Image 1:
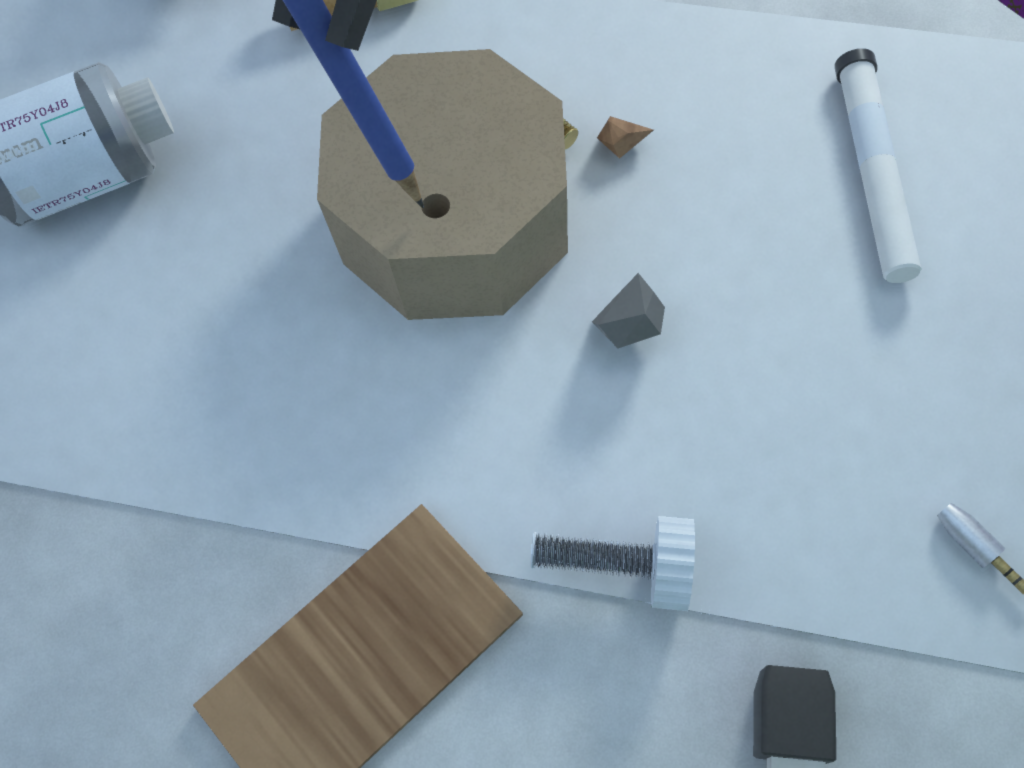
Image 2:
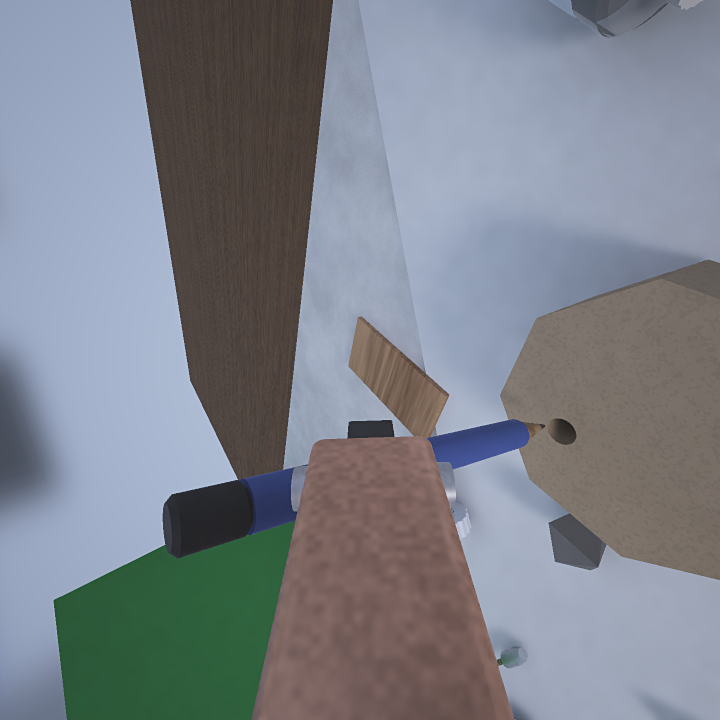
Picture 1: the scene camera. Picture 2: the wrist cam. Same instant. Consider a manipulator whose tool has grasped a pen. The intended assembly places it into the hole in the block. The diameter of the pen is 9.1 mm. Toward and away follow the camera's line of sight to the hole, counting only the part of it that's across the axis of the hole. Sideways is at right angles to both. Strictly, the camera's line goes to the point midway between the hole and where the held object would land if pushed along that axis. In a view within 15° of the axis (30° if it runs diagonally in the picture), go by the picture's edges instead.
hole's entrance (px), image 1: [435, 205]
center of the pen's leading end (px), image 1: [422, 207]
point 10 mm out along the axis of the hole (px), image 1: [432, 189]
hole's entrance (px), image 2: [561, 431]
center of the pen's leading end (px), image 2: [544, 425]
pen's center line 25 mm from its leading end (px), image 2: [505, 436]
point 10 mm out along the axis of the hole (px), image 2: [546, 442]
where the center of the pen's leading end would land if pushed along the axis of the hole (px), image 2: [550, 421]
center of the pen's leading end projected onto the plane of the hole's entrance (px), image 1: [424, 213]
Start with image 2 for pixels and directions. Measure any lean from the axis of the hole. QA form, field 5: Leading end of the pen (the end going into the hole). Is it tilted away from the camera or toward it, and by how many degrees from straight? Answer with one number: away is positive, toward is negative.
12.4°
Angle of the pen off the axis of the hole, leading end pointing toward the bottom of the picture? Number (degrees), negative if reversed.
8.4
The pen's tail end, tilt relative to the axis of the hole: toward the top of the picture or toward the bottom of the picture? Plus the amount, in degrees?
8.4° up
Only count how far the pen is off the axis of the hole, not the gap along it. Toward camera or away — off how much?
0.7 mm away from the camera.
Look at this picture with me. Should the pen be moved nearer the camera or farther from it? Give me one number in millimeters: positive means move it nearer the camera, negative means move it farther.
+0.7 mm
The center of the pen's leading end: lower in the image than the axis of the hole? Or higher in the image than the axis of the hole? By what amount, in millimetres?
4.8 mm higher
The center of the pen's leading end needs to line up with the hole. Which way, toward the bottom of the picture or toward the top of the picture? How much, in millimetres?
4.8 mm down
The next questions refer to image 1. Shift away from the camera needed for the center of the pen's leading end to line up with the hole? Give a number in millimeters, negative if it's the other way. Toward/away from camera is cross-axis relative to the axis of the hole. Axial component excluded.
2.1
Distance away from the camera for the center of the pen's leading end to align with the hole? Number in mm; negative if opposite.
2.1
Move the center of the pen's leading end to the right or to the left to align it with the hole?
right
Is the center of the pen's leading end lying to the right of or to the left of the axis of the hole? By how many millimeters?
4.3 mm left
